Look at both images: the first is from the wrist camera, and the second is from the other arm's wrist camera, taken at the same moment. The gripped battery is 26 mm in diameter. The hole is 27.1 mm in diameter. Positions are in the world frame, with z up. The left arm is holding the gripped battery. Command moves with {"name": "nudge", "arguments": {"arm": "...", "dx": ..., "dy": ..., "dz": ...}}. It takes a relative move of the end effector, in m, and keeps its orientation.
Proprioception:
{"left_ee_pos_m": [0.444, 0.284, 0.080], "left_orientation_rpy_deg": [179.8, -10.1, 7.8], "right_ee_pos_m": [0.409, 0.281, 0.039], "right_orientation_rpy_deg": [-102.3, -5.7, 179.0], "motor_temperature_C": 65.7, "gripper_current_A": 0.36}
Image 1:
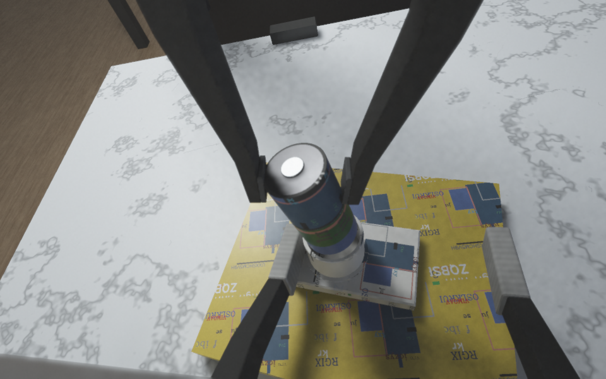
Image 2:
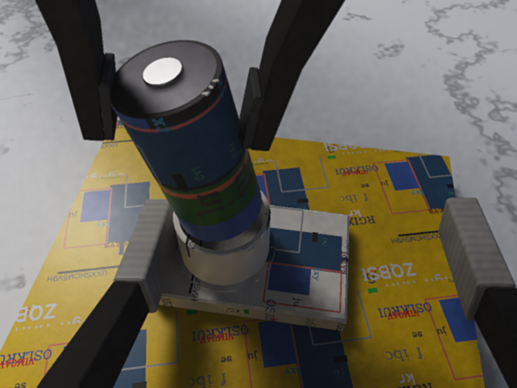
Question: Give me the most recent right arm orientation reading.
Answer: [-102.3, -5.7, 179.0]
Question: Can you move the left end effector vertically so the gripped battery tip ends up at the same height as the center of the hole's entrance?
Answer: {"name": "nudge", "arguments": {"arm": "left", "dx": 0.000, "dy": 0.000, "dz": -0.003}}
